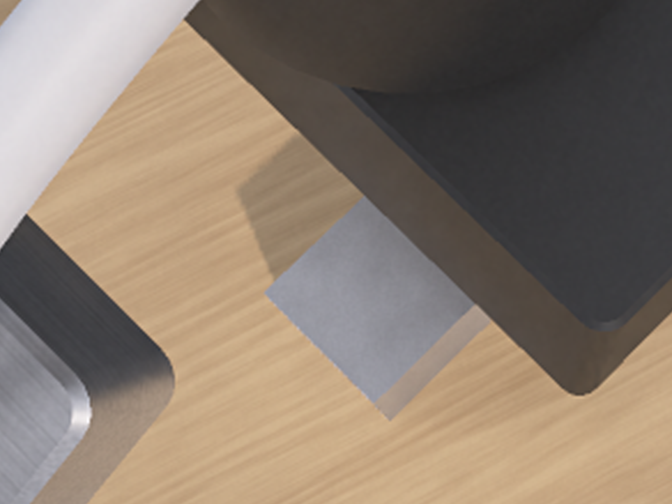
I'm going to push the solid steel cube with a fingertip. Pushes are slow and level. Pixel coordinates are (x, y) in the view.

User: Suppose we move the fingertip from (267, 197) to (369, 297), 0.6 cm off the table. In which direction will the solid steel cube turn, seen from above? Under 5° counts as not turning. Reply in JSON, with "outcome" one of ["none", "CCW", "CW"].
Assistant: {"outcome": "none"}
